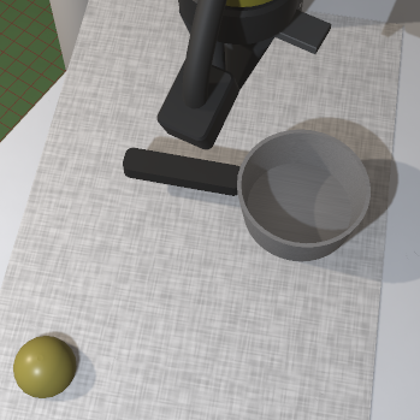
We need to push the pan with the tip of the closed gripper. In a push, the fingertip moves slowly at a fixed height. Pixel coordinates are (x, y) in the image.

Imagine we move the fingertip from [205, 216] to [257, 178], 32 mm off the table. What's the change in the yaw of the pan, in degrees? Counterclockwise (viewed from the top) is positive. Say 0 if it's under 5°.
-23
